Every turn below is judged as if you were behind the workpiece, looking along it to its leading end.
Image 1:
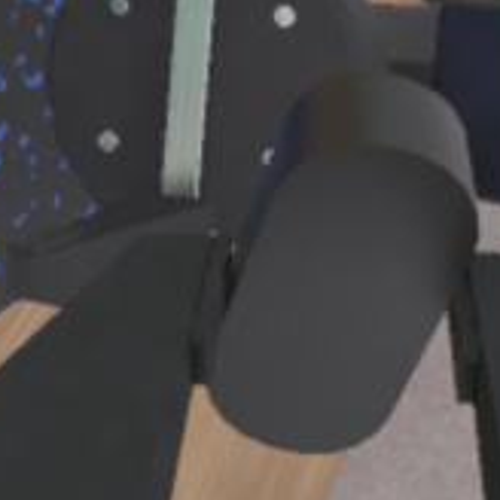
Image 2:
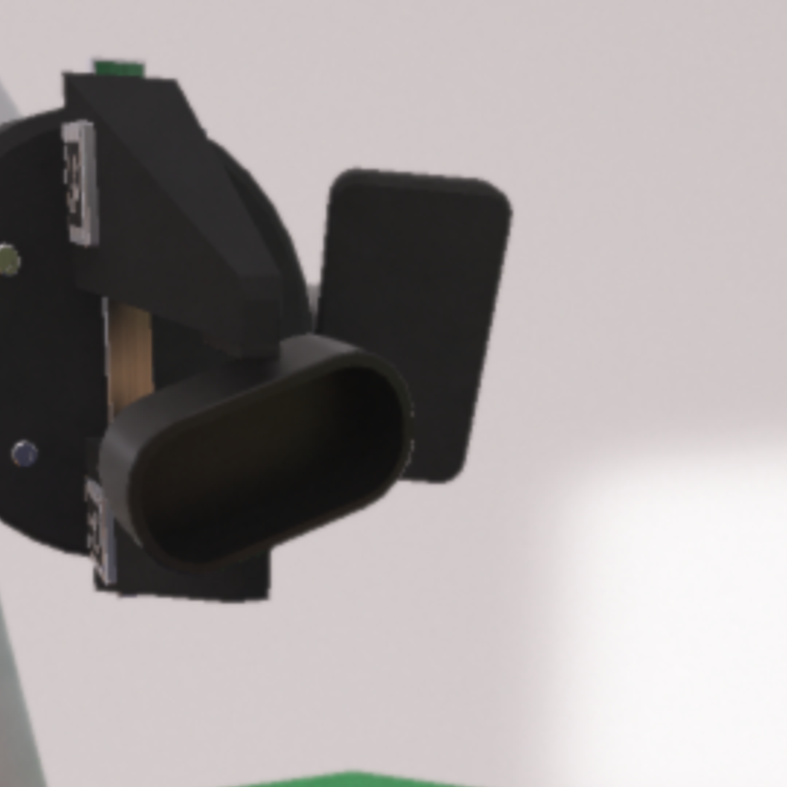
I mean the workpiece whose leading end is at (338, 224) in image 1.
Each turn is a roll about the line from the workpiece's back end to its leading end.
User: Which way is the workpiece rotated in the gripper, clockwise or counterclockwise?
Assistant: Clockwise

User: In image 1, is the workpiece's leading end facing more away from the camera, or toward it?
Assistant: Away
